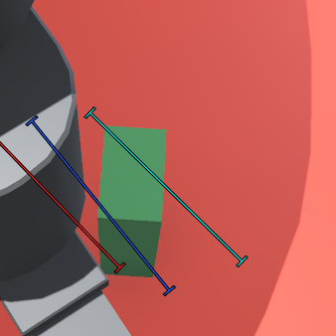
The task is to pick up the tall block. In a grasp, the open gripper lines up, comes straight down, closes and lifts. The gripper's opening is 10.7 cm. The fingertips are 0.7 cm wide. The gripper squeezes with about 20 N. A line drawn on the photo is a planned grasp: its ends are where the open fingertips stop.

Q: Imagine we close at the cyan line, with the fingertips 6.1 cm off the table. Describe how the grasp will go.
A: It slips out as the fingers close.
